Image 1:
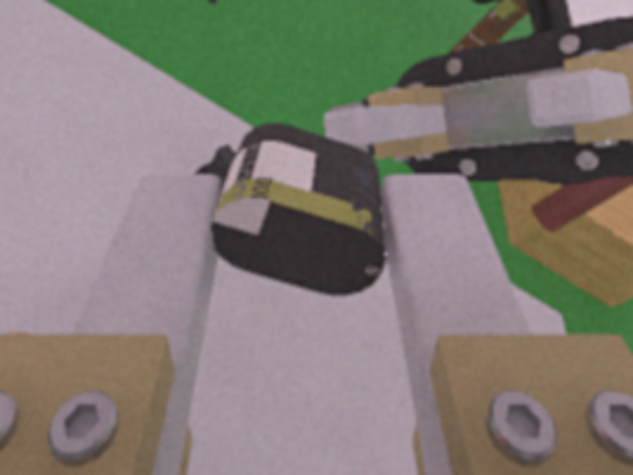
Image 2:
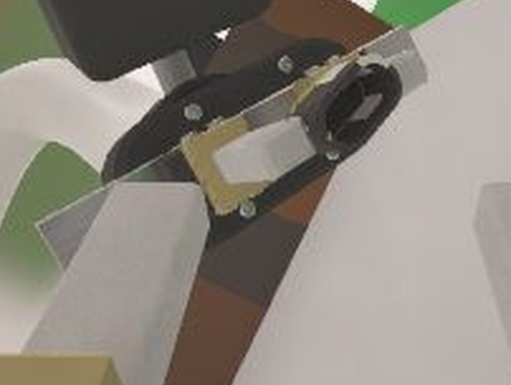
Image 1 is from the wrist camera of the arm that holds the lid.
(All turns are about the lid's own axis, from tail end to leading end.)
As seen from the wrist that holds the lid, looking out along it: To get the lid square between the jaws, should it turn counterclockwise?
yes

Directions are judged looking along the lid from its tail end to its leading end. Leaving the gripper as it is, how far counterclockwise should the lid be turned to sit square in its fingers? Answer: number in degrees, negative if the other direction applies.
17.6

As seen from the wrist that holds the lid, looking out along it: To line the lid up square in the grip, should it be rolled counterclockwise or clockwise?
counterclockwise

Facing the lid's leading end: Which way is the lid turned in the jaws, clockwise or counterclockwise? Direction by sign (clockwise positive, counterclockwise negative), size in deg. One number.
-17.6
